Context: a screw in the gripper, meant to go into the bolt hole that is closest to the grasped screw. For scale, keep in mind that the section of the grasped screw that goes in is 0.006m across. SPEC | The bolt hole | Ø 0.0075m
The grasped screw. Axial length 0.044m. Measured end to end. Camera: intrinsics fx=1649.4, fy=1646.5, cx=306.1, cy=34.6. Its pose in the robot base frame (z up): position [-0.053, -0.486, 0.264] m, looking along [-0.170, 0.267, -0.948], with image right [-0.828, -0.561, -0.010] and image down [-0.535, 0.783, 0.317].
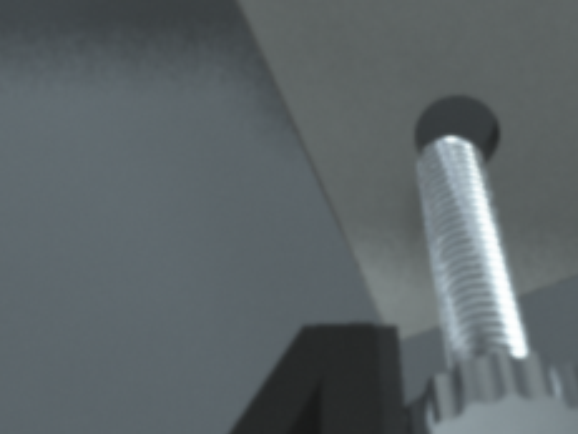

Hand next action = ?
Tilt the screw's back end 5° towards the camera, pivoting on its leading end. Shift the screw 1.1 mm right and 1.6 mm towards the camera. Then guide it straight in.
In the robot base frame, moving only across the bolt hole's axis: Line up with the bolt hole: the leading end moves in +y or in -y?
-y
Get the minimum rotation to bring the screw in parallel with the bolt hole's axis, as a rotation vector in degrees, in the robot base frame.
[3, 4, 0]
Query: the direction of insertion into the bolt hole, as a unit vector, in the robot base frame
[0.00, 0.00, -1.00]
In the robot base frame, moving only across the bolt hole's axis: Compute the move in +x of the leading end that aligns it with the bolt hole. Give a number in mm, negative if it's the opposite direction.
0.3
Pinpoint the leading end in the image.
(449, 165)
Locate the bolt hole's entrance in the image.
(457, 135)
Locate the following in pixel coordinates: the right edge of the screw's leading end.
(482, 159)
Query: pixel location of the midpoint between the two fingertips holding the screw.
(502, 390)
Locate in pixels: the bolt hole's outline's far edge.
(464, 173)
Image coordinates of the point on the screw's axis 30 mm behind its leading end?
(490, 363)
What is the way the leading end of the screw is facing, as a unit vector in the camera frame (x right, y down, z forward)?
[-0.02, -0.39, 0.92]
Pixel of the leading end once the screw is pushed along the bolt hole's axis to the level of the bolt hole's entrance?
(447, 153)
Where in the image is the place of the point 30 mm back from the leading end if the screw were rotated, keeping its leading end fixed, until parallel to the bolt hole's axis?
(481, 334)
